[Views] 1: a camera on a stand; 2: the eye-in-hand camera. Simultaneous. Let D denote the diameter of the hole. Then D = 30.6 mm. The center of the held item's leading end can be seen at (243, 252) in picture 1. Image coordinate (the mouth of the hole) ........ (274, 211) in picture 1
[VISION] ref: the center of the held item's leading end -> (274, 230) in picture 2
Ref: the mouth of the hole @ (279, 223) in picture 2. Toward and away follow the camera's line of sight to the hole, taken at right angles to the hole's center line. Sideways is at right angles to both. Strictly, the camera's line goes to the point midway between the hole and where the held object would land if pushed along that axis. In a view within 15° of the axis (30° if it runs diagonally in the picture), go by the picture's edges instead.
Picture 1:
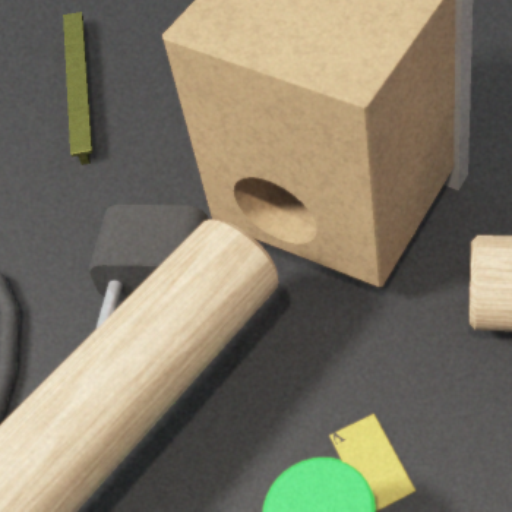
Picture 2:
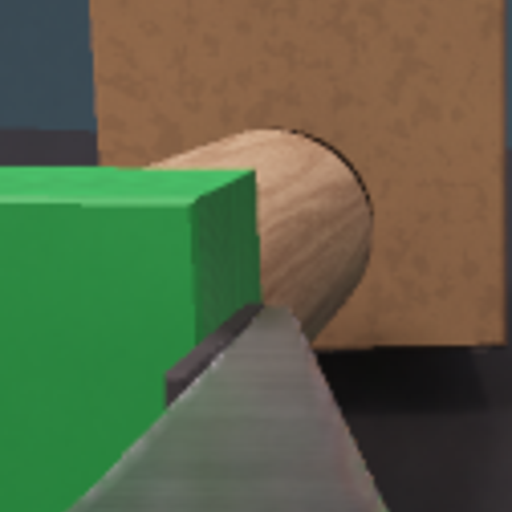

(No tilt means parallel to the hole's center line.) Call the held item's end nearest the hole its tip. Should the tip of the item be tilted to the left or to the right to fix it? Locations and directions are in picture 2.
The tip should be tilted to the left.
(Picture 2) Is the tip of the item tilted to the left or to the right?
The tip is tilted to the right.
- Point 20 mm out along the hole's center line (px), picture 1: (241, 257)
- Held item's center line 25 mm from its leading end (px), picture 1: (188, 309)
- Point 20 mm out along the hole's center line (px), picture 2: (273, 240)
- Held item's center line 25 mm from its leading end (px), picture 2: (239, 254)
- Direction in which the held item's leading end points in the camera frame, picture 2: [0.01, -0.24, 0.97]
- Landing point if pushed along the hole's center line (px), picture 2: (280, 215)
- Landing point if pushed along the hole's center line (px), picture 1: (274, 208)
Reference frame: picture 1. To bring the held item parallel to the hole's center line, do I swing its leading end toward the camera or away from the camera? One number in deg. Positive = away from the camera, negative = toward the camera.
4
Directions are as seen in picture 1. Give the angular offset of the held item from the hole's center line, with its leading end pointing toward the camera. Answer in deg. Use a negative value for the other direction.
4
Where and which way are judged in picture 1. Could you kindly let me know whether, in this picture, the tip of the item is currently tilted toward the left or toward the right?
The tip is tilted toward the right.
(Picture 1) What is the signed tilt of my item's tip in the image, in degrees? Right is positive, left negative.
7°
